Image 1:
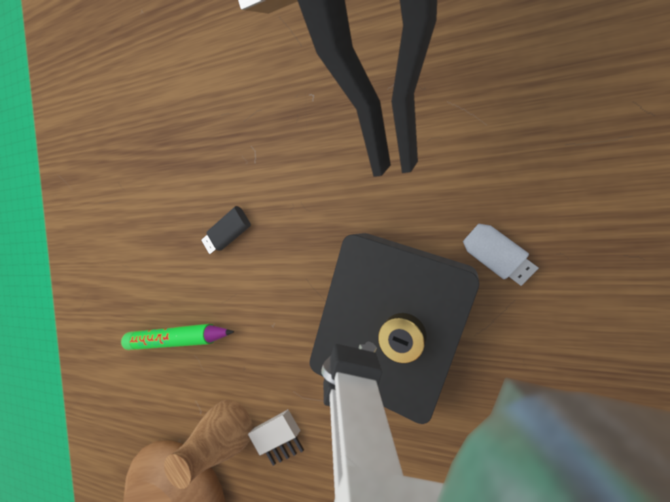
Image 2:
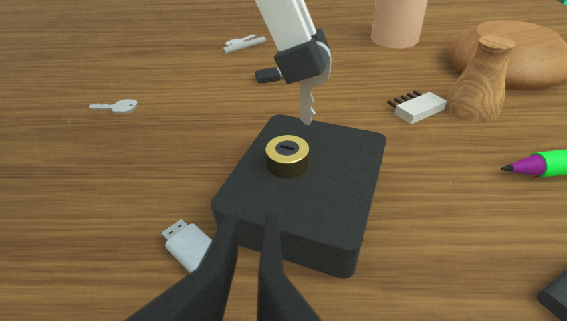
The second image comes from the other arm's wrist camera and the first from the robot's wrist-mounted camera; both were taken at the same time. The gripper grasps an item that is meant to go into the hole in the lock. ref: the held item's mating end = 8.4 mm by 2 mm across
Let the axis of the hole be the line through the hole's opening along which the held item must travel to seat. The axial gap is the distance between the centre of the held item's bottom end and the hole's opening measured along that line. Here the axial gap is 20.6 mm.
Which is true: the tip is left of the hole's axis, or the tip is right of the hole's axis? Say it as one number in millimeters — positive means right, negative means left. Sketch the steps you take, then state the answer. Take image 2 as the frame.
Tip at (307, 124), hole at (287, 147)
Gap along the axis ≈ 20.6 mm
Pushed straight in, it lands at (307, 152)
Its miss has a component of 20.1 px right
Scale that way ≈ 1.67 px/mm
Offset = 20.1 / 1.67 = 12.0 mm
Answer: +12.0
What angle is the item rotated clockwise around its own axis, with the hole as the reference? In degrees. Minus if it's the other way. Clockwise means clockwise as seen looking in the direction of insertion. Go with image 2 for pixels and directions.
0
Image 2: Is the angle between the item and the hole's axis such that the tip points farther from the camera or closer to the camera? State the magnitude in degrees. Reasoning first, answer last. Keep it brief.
Tip at (307, 124)
20 mm back along its center line: (308, 92)
If it were straight, that would be at (308, 92)
The difference has a component of 0.0 px closer to the camera
At about 1.0 px/mm, that's 0.0 / 1.0 = 0.0 mm
Its back end leans asin(0.0 / 20) = 0° that way
Answer: 0°
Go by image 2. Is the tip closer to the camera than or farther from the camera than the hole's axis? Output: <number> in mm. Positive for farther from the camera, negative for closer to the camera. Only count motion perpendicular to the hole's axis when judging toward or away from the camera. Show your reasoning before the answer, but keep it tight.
Image 2: tip at (307, 124), hole at (287, 147)
Image 1: tip at (370, 343), hole at (400, 341)
Let g be the gap along the axis, d the offset away from image 2's camera, and s the offset to the right in image 2
s ≈ 12.0 mm
In image 2 it looks 12.7 mm out along the axis: 0.77 g + 0.63 d - 0.02 s = 12.7
In image 1 it looks 9.5 mm out along the axis: 0.38 g + 0.81 d + 0.45 s = 9.5
Solving: g = 20.6 mm, d = -4.6 mm
Answer: -4.6
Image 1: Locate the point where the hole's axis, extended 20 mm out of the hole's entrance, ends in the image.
(393, 353)
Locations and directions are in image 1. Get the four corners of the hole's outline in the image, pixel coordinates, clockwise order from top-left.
(393, 335), (408, 342), (407, 346), (392, 340)
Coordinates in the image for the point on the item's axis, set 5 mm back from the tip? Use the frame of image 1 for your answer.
(367, 347)
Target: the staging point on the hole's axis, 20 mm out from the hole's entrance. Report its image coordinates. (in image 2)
(286, 120)
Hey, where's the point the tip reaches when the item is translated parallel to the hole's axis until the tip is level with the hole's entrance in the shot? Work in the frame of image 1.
(379, 331)
